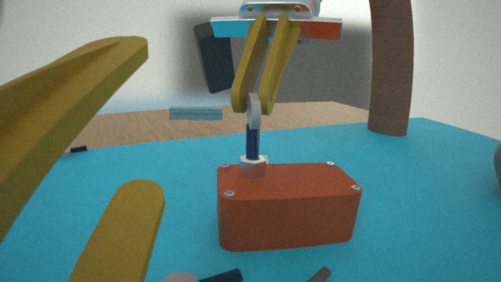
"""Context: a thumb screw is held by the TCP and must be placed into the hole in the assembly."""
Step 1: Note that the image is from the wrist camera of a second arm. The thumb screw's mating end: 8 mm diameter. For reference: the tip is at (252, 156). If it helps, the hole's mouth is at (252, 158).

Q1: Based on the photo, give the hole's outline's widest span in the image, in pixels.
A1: 14 px
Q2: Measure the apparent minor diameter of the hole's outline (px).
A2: 5 px
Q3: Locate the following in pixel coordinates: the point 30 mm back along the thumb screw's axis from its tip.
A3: (253, 108)
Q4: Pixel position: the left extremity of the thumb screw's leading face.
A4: (245, 156)
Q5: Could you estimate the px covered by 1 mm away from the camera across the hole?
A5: 0.6
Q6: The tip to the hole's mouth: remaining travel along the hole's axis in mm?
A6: 2.3 mm
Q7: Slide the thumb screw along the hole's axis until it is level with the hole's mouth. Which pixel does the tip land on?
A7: (252, 160)
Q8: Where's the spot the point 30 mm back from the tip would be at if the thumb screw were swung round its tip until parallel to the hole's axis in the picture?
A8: (254, 106)
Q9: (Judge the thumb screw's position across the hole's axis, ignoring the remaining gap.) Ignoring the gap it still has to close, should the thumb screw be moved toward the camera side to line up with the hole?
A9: No
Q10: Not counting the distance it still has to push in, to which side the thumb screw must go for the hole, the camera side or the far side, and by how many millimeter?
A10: To the far side, 4.1 mm.
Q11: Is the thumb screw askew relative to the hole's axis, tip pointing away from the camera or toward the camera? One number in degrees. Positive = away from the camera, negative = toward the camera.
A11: 9.3
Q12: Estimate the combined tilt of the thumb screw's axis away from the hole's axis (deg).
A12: 9.3 degrees
